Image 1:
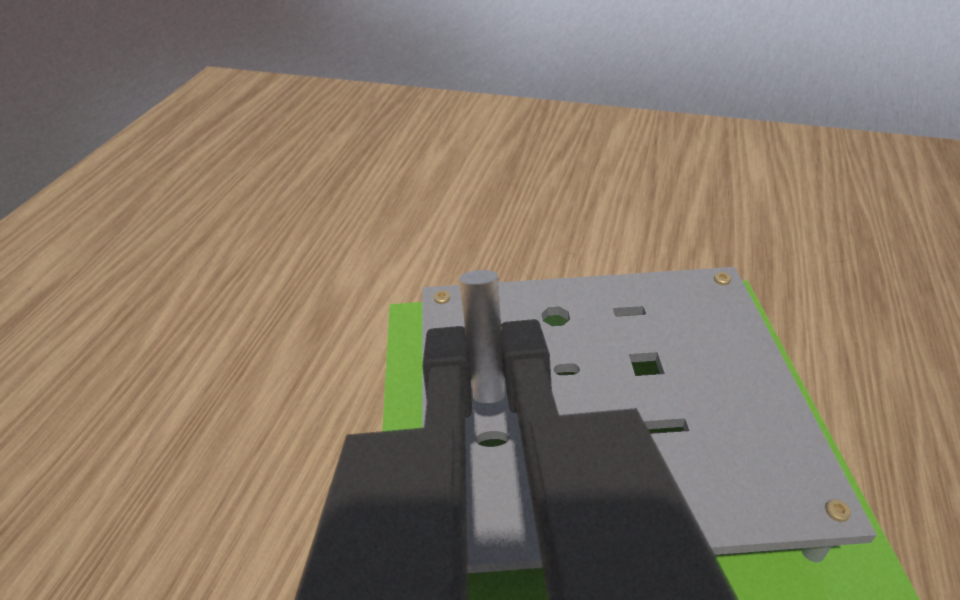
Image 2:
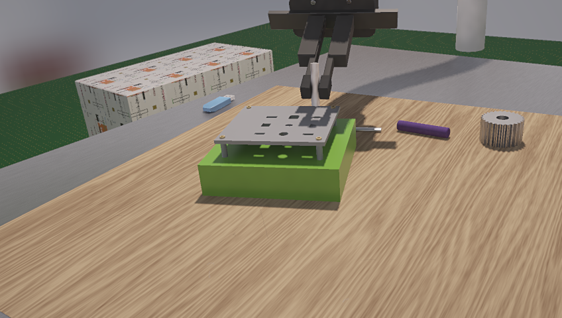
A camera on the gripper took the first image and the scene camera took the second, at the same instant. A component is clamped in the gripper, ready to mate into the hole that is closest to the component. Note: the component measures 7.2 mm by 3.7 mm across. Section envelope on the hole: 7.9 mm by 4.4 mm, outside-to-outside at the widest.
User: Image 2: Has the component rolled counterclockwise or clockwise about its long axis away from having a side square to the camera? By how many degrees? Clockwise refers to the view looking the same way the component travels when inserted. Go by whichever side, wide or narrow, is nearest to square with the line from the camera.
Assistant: Can't tell exactly from this view: probably between 38.0° clockwise and 17.0° counterclockwise. A closer look or another angle would help.
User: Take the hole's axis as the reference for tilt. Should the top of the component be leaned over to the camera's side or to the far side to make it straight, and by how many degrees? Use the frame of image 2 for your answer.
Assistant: To the camera's side, 2.0 degrees.
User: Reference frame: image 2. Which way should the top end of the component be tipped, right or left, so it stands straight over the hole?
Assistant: It should be tipped left.
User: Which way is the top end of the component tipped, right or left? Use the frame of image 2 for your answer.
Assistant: It's tipped right.
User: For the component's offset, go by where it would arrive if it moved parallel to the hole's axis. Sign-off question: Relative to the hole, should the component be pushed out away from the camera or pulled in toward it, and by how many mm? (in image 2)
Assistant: Out away from the camera, 2.9 mm
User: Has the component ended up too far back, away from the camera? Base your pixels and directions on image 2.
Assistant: No
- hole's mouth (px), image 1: (492, 438)
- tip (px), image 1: (489, 396)
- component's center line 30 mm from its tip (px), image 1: (480, 301)
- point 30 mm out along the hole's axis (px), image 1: (488, 349)
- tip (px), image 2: (315, 105)
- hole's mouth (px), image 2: (316, 117)
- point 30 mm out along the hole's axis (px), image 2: (314, 83)
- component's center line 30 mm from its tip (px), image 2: (314, 70)
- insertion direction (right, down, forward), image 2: [0.09, 0.91, 0.41]
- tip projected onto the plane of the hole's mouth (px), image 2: (316, 118)
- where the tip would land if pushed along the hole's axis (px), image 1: (490, 428)
